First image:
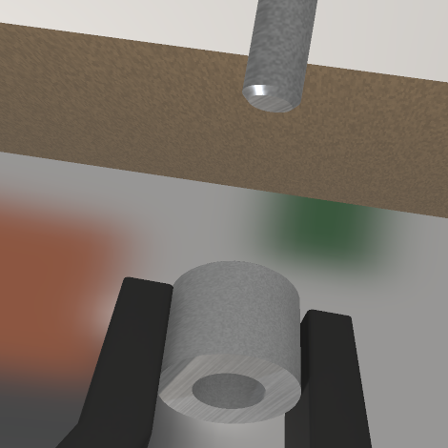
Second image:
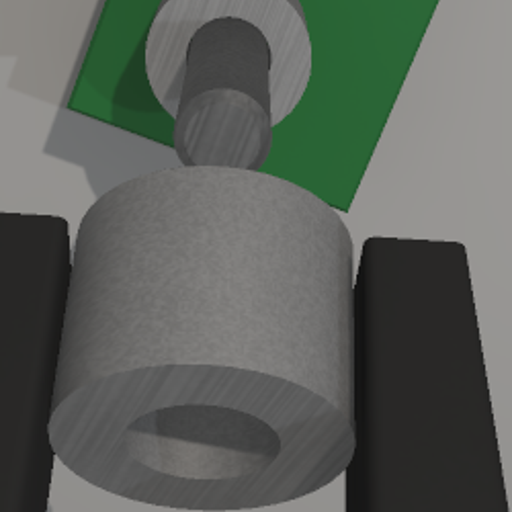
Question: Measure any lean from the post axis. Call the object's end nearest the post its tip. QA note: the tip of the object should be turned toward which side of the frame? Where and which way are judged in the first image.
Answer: Right
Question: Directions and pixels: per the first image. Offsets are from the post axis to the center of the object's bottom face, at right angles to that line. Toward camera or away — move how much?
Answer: 0.7 mm toward the camera.
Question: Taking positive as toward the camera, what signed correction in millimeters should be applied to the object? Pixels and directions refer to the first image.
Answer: +0.7 mm
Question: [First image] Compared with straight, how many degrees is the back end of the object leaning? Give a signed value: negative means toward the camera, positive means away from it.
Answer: -34°
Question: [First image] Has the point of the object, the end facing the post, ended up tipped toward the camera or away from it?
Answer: Away from it
